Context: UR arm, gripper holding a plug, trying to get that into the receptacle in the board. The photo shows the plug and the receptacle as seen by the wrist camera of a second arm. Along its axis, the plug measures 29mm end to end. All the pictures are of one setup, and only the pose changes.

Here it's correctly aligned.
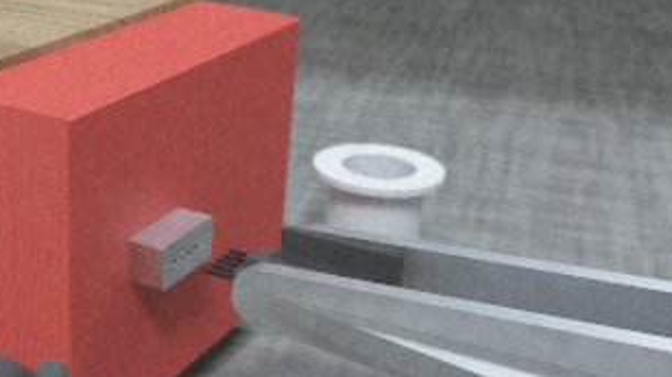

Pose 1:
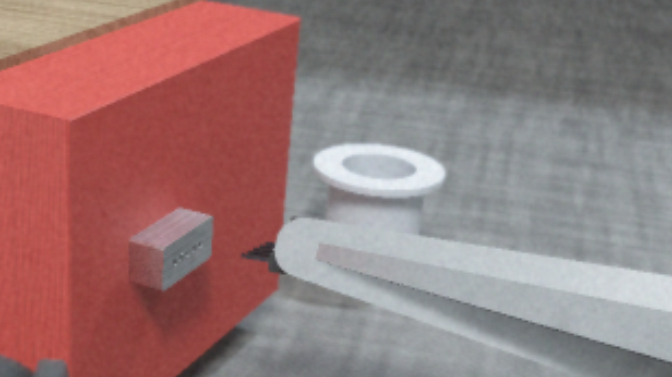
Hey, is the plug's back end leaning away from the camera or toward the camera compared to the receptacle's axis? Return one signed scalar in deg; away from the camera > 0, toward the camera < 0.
-3
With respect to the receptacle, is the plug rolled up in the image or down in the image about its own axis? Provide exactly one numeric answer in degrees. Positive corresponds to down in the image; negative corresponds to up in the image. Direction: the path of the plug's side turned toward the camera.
-7
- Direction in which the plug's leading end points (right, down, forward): [-0.89, -0.17, 0.42]

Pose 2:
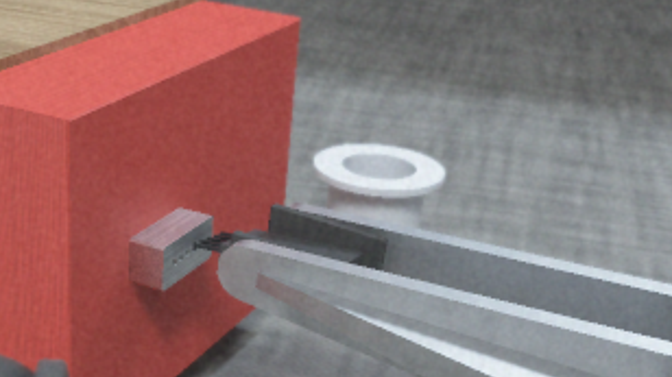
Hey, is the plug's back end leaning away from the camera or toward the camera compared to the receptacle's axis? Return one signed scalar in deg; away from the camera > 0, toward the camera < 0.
-3
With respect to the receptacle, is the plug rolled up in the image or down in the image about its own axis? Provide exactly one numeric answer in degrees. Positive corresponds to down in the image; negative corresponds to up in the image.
-7
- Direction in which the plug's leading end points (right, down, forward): [-0.88, -0.22, 0.42]

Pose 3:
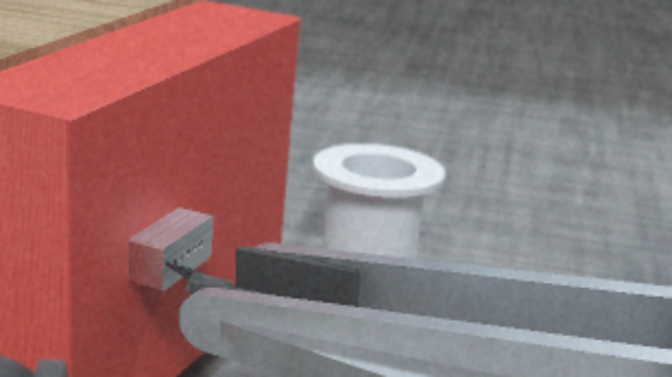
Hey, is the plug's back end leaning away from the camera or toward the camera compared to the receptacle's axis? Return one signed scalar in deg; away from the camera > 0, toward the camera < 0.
-5
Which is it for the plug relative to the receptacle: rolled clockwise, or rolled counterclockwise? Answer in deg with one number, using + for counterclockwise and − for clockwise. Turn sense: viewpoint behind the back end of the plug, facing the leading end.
-27
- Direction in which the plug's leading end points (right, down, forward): [-0.76, -0.50, 0.42]

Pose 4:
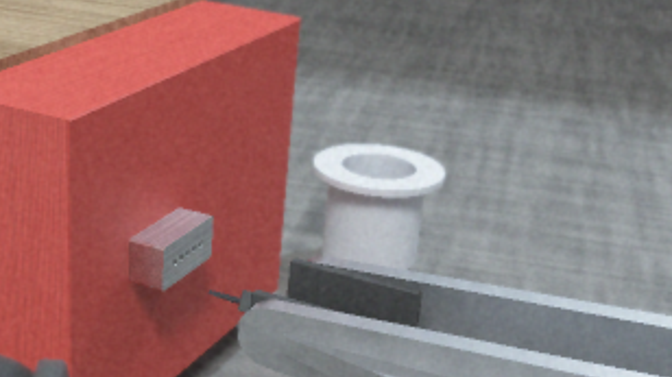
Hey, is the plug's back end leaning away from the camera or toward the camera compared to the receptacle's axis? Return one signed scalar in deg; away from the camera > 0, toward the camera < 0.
1
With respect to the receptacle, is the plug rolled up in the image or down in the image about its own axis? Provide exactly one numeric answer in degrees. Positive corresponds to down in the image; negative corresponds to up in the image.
-30
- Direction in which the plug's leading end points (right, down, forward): [-0.90, -0.24, 0.35]
